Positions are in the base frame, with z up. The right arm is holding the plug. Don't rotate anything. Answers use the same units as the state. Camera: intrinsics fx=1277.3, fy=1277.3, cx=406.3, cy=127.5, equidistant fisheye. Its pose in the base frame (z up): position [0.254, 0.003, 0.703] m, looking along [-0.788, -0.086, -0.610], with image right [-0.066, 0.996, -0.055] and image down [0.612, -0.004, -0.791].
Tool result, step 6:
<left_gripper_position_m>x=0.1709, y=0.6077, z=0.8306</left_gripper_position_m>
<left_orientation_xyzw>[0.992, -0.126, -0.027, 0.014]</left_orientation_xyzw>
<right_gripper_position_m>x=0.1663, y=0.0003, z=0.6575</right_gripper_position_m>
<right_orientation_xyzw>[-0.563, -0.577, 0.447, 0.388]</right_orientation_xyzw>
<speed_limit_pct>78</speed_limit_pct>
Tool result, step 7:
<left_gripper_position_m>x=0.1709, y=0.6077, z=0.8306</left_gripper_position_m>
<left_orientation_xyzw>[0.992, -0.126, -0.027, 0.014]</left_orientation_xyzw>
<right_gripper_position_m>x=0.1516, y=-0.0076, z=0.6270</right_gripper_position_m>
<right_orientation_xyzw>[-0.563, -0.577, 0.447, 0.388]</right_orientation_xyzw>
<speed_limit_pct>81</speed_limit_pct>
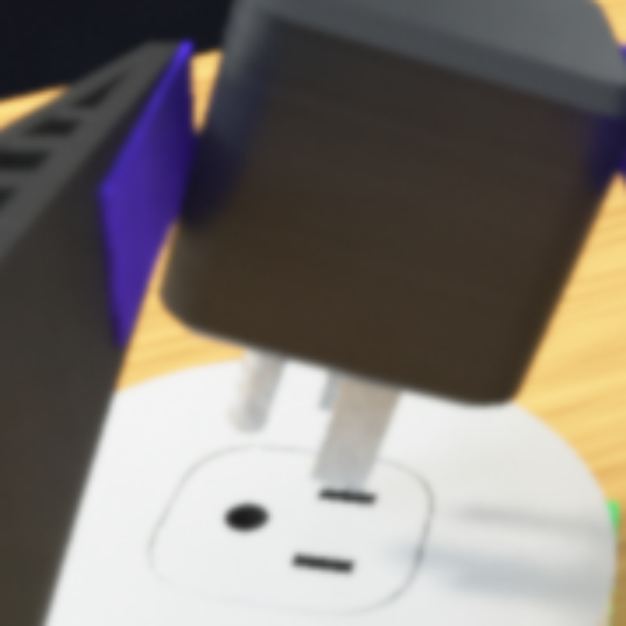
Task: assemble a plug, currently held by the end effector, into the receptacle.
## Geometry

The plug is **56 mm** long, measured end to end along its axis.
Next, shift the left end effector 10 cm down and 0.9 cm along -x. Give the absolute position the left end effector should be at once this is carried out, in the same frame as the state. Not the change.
x=0.1619, y=0.6077, z=0.7306

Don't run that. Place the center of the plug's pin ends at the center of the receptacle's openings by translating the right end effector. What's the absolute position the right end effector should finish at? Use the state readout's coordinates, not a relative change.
x=0.1551, y=-0.0088, z=0.6144

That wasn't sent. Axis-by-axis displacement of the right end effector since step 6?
x=-0.0147, y=-0.0079, z=-0.0305

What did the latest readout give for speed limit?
81%

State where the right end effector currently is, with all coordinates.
x=0.1516, y=-0.0076, z=0.6270
